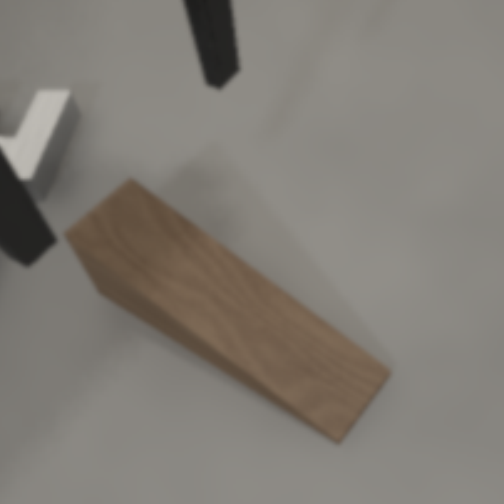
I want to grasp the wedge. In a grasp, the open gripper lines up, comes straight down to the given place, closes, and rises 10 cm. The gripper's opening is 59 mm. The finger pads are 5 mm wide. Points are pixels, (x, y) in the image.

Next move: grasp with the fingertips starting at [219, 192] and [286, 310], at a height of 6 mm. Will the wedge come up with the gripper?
No
